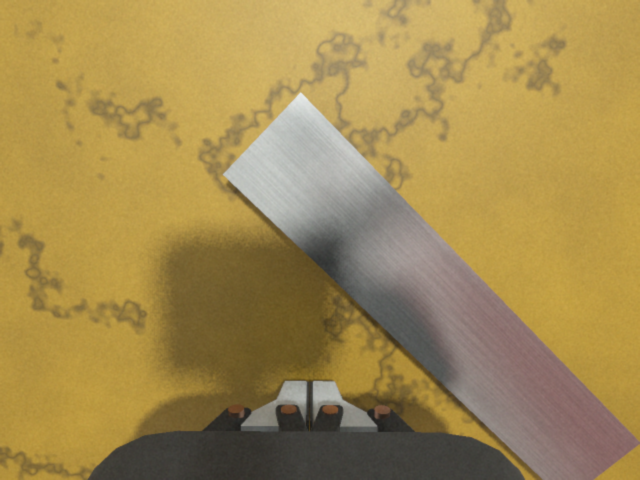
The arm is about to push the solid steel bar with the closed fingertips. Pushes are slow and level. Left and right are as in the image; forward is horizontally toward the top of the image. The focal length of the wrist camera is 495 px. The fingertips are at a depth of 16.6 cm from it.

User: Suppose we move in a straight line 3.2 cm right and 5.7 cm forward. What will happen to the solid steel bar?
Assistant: It slides, and turns clockwise by about 30° (seen from above).
